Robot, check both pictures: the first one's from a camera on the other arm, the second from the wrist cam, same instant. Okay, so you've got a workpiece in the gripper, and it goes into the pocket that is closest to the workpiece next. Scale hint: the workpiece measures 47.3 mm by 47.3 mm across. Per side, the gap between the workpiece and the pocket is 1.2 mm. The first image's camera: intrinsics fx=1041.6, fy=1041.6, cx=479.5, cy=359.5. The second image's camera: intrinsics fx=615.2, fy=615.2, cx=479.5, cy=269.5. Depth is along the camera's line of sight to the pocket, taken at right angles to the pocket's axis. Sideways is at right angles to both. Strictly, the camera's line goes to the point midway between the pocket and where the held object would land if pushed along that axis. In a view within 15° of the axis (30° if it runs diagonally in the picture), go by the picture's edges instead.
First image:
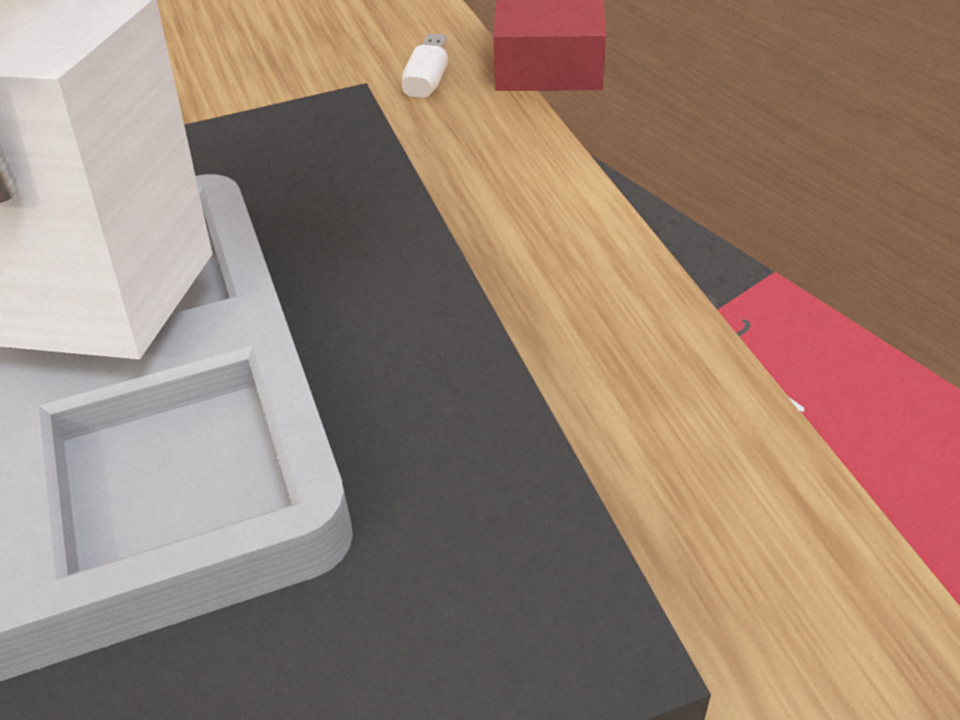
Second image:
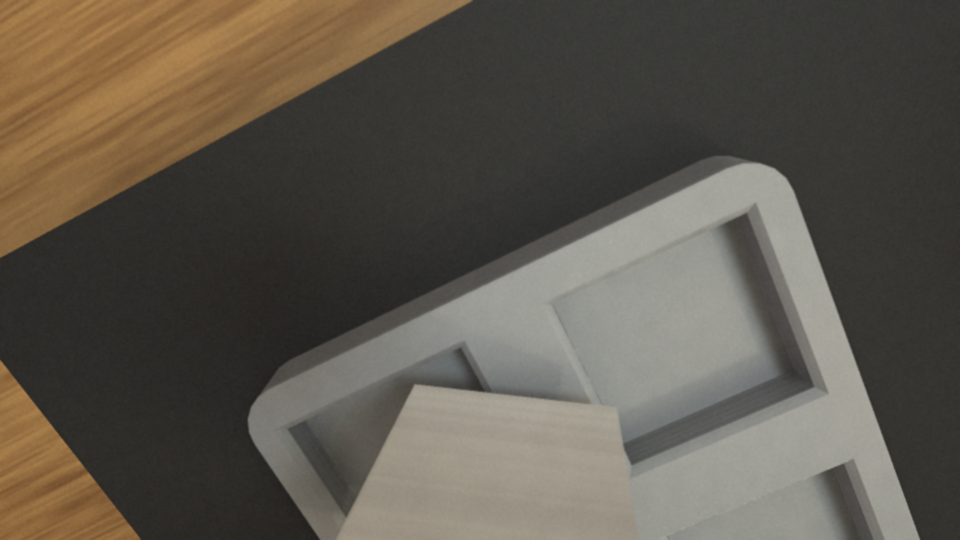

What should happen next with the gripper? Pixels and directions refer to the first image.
Tilt the workpiece's rear end 4° to the left and 7° toward the viewer, pivoting on its leading end. Roll it 30° anticlockwise, as seen from its rear end. Shift the workpiece 0.0108 m to the right and 0.0195 m away from the viewer. Then guide it straight in.

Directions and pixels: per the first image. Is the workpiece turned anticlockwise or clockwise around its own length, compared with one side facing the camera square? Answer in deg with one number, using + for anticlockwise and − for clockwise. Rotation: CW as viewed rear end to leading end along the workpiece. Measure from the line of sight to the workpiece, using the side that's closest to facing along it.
-35
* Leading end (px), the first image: [93, 296]
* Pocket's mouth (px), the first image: [125, 262]
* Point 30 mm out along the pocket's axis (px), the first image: [92, 174]
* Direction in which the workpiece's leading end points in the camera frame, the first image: [0.03, 0.78, 0.62]
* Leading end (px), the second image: [506, 482]
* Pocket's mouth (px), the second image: [418, 470]
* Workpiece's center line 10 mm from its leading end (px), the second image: [503, 508]
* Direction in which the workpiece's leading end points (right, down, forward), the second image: [0.13, -0.28, 0.95]
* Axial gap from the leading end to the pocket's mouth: 0.0073 m
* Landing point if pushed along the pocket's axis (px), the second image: [505, 464]
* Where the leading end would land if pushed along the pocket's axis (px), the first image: [102, 316]

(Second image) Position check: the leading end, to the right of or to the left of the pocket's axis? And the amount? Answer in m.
0.0222 m right
